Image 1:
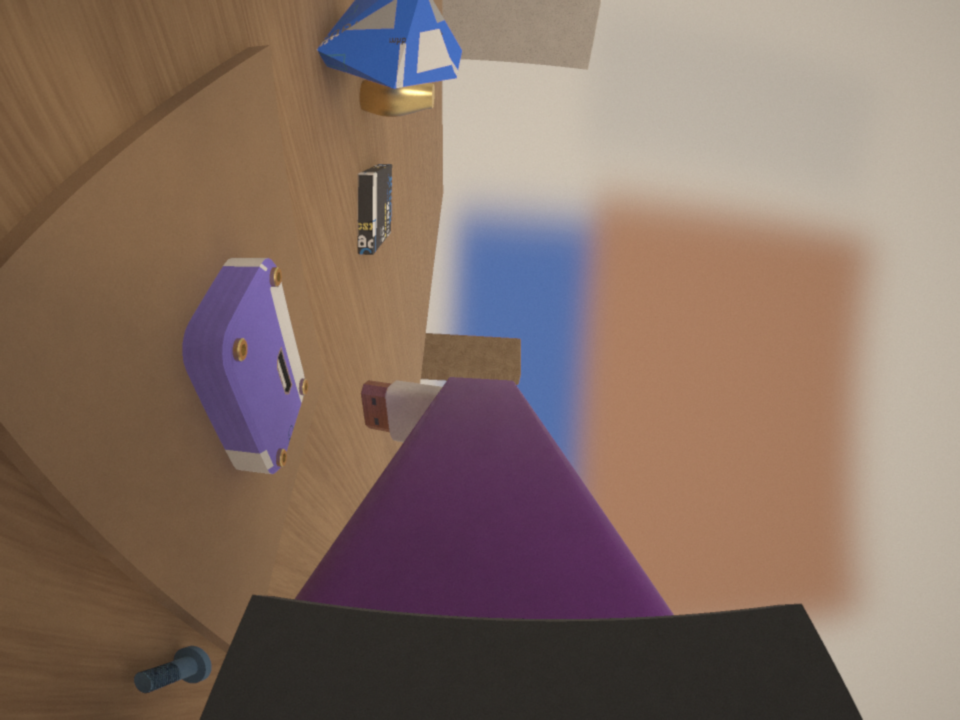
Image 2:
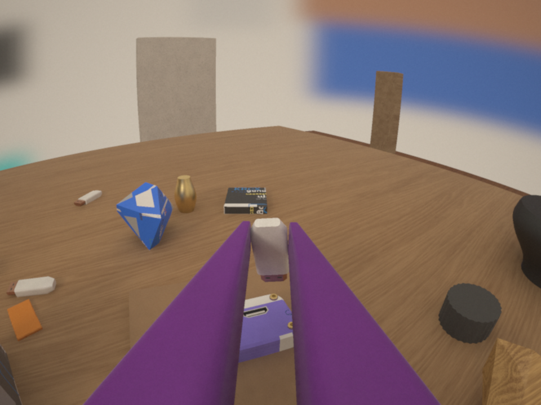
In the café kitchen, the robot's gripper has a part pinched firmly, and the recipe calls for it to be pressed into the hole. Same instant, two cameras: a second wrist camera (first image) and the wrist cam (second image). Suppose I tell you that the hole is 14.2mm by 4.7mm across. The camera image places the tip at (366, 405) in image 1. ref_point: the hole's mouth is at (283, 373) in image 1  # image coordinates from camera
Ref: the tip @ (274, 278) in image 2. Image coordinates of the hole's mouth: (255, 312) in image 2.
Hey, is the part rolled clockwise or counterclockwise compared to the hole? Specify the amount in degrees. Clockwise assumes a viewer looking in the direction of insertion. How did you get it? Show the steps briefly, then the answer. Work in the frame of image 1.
Across its tip, its midline runs from (363, 383) to (369, 427)
Matched to the hole, that would run from (358, 388) to (374, 421)
So it's rolled about 23° clockwise
Final answer: Clockwise, 23°
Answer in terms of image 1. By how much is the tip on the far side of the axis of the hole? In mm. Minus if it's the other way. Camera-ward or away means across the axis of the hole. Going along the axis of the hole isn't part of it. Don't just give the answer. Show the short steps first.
Image 1: tip at (366, 405), hole at (283, 373)
Image 2: tip at (274, 278), hole at (255, 312)
Let g be the gap along the axis, d the offset away from image 1's camera, and s the offset downward in image 1
s ≈ 7.2 mm
In image 1 it looks 23.7 mm out along the axis: 0.94 g + 0.34 d - 0.01 s = 23.7
In image 2 it looks 10.2 mm across the axis (right is positive): 0.5 d + 0.86 s = 10.2
Solving: g = 22.4 mm, d = 8.0 mm
Final answer: 8.0
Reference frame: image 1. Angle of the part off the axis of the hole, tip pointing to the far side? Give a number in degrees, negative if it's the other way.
21
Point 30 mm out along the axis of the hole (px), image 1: (390, 380)
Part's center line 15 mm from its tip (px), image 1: (413, 413)
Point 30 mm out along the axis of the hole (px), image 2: (255, 270)
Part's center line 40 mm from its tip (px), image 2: (268, 229)
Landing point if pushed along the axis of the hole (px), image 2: (273, 308)
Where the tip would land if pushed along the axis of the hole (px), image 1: (291, 400)
